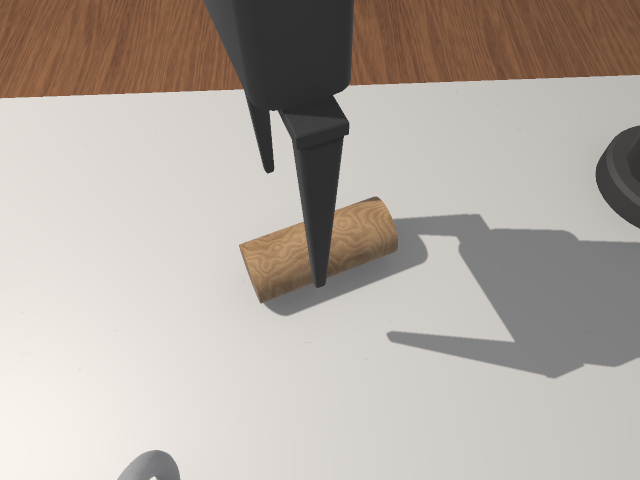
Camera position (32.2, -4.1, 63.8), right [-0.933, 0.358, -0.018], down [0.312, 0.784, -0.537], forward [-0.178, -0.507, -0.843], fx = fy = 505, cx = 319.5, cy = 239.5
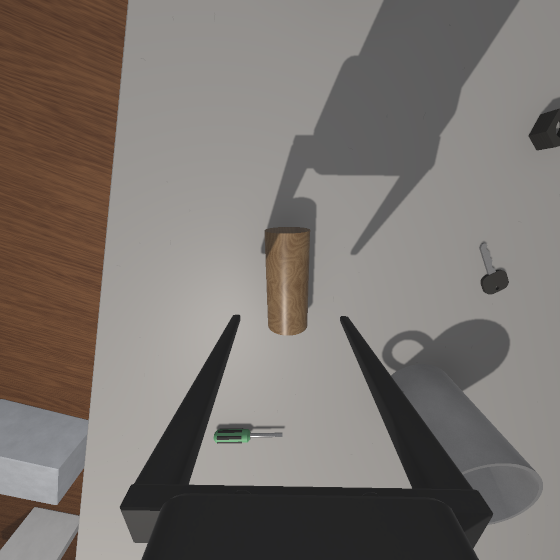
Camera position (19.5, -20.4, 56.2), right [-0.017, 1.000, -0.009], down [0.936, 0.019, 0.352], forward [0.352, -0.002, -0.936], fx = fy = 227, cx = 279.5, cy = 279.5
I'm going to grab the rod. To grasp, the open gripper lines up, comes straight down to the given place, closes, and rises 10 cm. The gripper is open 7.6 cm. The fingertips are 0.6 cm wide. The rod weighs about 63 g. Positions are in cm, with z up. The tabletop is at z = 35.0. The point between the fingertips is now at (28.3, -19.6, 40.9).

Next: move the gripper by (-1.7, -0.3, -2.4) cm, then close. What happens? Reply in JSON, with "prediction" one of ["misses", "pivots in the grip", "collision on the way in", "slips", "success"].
{"prediction": "slips"}

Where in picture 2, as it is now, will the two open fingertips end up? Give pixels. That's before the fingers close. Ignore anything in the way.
(240, 285) and (331, 286)

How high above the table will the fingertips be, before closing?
3.5 cm
